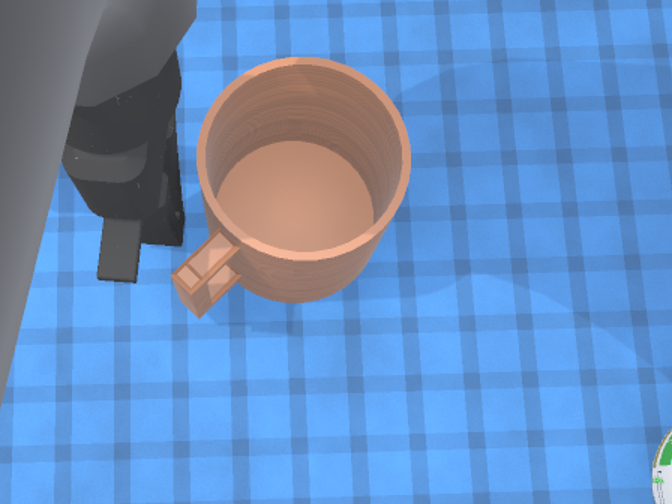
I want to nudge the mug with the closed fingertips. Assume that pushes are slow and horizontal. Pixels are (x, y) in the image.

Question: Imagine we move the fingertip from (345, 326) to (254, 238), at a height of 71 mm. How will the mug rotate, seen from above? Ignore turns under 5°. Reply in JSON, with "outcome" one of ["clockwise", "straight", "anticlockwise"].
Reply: {"outcome": "clockwise"}
